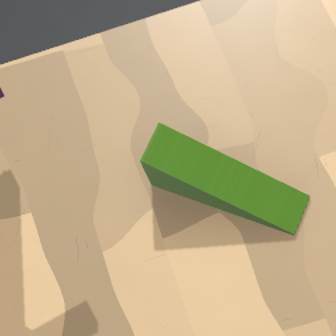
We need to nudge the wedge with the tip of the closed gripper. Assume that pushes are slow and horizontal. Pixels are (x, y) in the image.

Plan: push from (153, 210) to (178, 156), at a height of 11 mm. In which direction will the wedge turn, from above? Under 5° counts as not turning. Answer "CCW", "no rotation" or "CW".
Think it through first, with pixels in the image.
In the image, it goes mostly up.
The center of mass is at (207, 176).
The push's line passes left of the center of mass.
Pushing up, left of the center of mass, turns it clockwise.
Answer: CW
